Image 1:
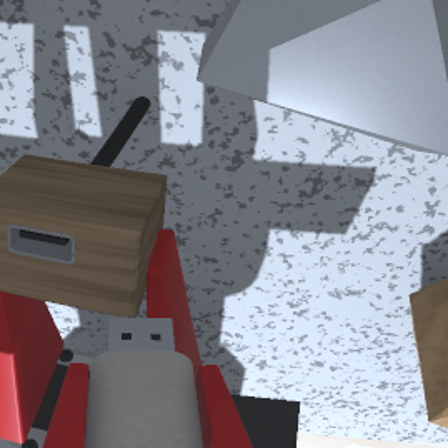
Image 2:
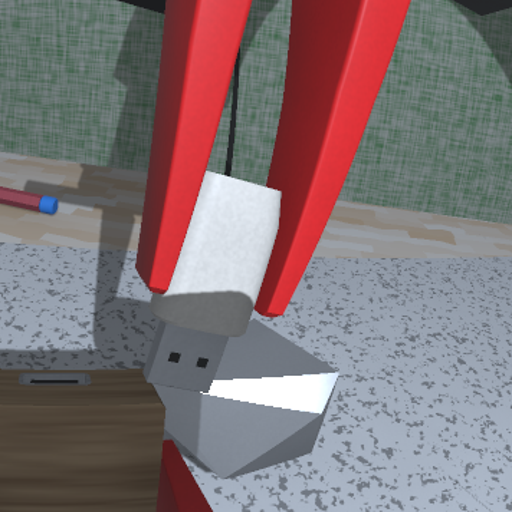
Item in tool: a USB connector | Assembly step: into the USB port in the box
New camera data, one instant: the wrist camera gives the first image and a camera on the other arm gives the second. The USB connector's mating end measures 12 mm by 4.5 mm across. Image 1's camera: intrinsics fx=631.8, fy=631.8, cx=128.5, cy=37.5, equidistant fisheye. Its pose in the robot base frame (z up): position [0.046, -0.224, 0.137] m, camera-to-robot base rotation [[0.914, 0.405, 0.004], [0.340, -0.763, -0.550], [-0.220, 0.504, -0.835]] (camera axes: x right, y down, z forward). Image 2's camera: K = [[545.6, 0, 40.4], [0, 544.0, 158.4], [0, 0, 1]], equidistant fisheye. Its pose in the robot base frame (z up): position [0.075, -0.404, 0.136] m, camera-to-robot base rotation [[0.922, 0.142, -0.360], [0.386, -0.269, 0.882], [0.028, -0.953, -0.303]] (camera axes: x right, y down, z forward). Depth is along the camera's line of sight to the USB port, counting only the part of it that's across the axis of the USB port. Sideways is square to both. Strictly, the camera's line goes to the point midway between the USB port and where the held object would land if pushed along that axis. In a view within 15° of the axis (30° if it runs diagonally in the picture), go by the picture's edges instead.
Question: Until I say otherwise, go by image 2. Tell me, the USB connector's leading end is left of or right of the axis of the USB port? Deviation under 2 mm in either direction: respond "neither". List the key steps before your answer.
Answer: Leading end at (175, 383), USB port at (54, 379)
Gap along the axis ≈ 3.3 mm
Pushed straight in, it lands at (174, 400)
Its miss has a component of 120.4 px right
Scale that way ≈ 5.3 px/mm
Offset = 120.4 / 5.3 = 22.7 mm
=> Right

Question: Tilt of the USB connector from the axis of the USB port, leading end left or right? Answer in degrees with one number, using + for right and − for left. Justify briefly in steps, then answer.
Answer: Leading end at (175, 383)
30 mm back along its center line: (226, 224)
If it were straight, that would be at (183, 218)
The difference has a component of 43.0 px right
At about 5.7 px/mm, that's 43.0 / 5.7 = 7.5 mm
Its back end leans asin(7.5 / 30) = 14° that way, so its leading end points left
=> -14

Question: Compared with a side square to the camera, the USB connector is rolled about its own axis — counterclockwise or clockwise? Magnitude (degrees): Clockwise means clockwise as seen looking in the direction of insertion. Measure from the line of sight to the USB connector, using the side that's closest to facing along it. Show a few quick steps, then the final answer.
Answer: Across its leading end, its midline runs from (144, 377) to (205, 388)
Square to the camera, that would run from (144, 373) to (206, 393)
So it's rolled about 21° counterclockwise
=> Counterclockwise, 21°

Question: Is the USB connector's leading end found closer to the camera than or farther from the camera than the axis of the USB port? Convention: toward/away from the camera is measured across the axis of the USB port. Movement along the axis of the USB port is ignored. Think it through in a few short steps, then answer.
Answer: Image 2: leading end at (175, 383), USB port at (54, 379)
Image 1: leading end at (139, 325), USB port at (40, 244)
Let g be the gap along the axis, d the offset away from image 2's camera, and s the offset to the right in image 2
s ≈ 22.7 mm
In image 2 it looks -1.2 mm out along the axis: 0.93 g + 0.36 d - 0.04 s = -1.2
In image 1 it looks 1.7 mm out along the axis: 0.59 g - 0.74 d - 0.32 s = 1.7
Solving: g = 3.3 mm, d = -9.4 mm
=> Closer

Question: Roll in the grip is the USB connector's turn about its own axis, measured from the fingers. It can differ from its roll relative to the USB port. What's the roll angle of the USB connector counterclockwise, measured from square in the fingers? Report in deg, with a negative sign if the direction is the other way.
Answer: 0
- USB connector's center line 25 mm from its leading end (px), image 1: (143, 423)
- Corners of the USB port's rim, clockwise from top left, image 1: (10, 227), (71, 238), (71, 261), (11, 249)
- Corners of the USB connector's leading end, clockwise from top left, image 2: (141, 372), (202, 383), (208, 394), (146, 382)
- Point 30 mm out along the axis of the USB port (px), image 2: (57, 230)
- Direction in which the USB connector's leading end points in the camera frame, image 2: [-0.26, 0.97, 0.03]
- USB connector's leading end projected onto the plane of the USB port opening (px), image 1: (143, 316)
